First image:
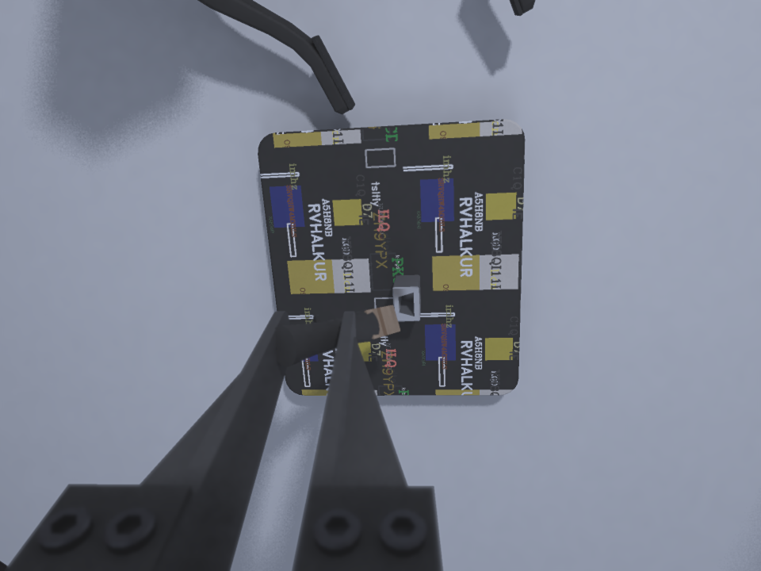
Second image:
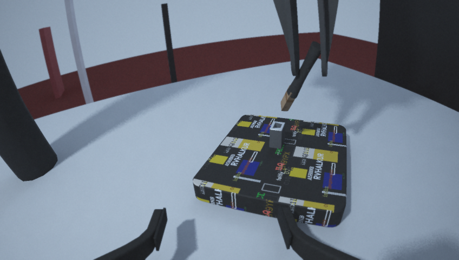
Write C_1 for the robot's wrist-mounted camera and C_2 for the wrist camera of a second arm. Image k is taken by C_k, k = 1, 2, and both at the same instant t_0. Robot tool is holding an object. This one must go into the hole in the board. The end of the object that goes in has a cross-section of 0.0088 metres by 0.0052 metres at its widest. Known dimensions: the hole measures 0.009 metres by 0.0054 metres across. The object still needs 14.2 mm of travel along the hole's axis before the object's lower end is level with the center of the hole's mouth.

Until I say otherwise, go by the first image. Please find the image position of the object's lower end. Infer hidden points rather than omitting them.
(391, 319)
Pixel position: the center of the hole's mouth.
(406, 304)
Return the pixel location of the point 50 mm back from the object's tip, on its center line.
(290, 344)
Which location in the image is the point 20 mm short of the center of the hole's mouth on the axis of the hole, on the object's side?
(403, 325)
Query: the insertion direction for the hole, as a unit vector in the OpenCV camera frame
[0.10, -0.30, 0.95]
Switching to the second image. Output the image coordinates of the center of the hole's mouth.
(277, 125)
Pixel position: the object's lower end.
(283, 108)
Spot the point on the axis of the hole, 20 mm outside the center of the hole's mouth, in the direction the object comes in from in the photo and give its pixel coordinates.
(278, 99)
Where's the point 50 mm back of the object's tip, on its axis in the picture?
(315, 49)
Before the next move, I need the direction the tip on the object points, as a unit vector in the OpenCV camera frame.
[-0.24, 0.62, 0.74]
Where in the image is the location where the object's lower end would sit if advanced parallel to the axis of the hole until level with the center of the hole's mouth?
(283, 126)
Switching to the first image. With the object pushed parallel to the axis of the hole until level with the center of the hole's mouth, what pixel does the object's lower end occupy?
(394, 305)
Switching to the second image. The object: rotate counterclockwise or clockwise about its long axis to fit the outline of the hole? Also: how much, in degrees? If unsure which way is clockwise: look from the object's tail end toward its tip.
clockwise, 19°
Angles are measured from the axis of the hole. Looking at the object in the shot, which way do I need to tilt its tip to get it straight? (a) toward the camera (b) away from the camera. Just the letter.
a
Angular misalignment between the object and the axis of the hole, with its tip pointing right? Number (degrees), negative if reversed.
-21
